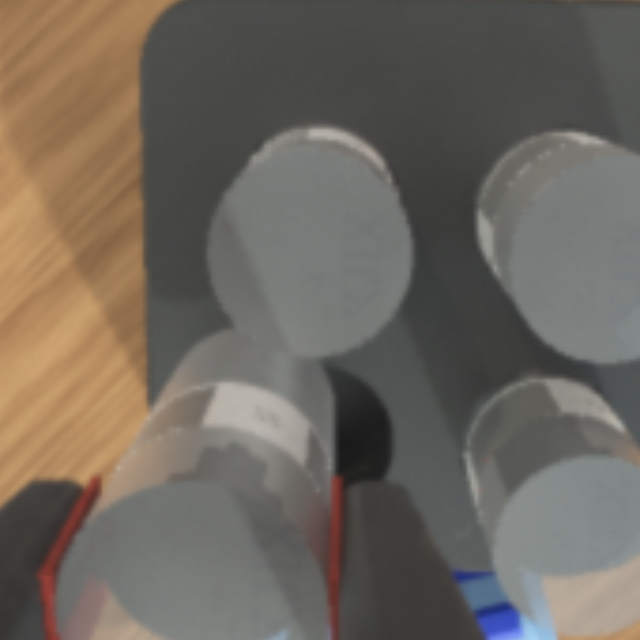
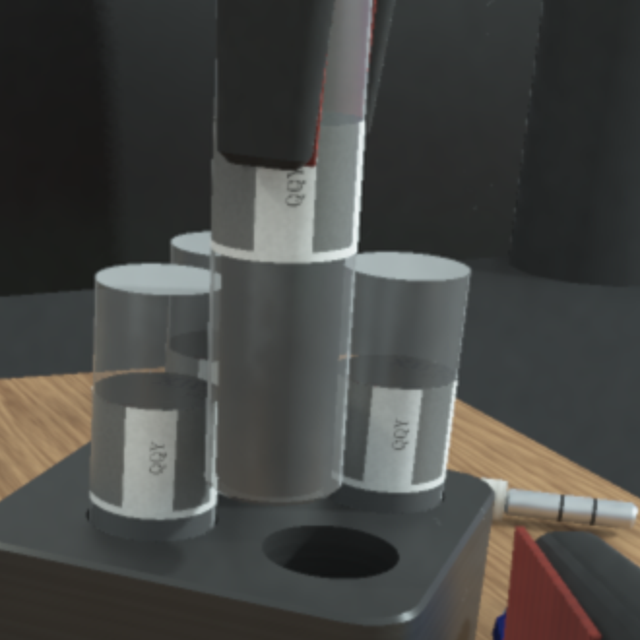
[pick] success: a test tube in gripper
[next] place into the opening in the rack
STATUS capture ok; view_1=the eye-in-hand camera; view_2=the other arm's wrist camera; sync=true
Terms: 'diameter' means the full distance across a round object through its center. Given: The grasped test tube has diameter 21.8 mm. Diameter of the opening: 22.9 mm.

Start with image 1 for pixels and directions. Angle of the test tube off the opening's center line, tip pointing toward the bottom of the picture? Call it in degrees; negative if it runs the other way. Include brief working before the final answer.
Tip at [251, 408]
50 mm back along its center line: [219, 520]
If it were straight, that would be at [218, 536]
The difference has a component of 16.3 px toward the top of the picture
At about 9.77 px/mm, that's 16.3 / 9.77 = 1.7 mm
Its back end leans asin(1.7 / 50) = 2° that way, so its tip points toward the bottom of the picture
=> 2
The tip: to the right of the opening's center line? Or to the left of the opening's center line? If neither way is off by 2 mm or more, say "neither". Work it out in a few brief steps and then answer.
Tip at [251, 408], opening at [314, 443]
Gap along the axis ≈ 13.0 mm
Pushed straight in, it lands at [257, 385]
Its miss has a component of 56.4 px to the left
Scale that way ≈ 7.06 px/mm
Offset = 56.4 / 7.06 = 8.0 mm
=> left
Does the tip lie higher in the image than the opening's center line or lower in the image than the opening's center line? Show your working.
Tip at [251, 408], opening at [314, 443]
Gap along the axis ≈ 13.0 mm
Pushed straight in, it lands at [257, 385]
Its miss has a component of 58.0 px toward the top of the picture
Scale that way ≈ 6.9 px/mm
Offset = 58.0 / 6.9 = 8.4 mm
=> higher
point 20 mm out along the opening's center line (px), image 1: [310, 485]
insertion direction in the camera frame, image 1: [0.01, -0.33, 0.94]
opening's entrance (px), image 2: [330, 551]
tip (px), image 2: [272, 484]
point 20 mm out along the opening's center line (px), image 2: [341, 436]
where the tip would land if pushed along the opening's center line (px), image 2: [267, 558]
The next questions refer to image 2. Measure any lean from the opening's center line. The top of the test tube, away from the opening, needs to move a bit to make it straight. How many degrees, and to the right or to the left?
2° to the right
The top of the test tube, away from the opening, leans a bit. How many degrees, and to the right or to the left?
2° to the left
